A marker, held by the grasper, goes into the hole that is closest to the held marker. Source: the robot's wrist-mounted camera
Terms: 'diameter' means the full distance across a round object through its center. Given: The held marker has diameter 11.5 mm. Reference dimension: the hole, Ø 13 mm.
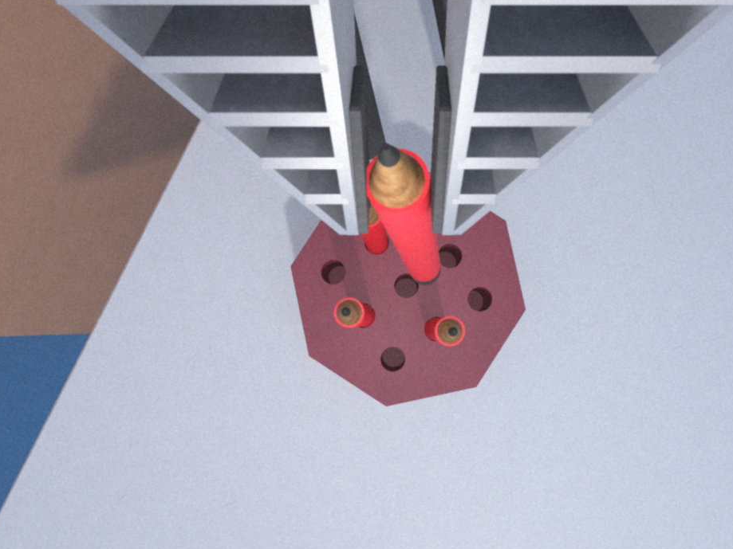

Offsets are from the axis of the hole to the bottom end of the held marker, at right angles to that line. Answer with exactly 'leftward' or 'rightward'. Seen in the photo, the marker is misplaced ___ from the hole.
rightward

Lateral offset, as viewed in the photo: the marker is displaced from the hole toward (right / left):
Right

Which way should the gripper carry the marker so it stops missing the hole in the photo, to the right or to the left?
It should carry it to the left.

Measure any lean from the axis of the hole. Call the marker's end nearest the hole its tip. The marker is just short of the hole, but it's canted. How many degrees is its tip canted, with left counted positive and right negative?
-5°

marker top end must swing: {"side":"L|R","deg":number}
{"side":"R","deg":5}

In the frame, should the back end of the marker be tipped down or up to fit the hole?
down

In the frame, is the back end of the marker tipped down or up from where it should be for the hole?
up

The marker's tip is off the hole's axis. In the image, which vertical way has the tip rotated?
Down
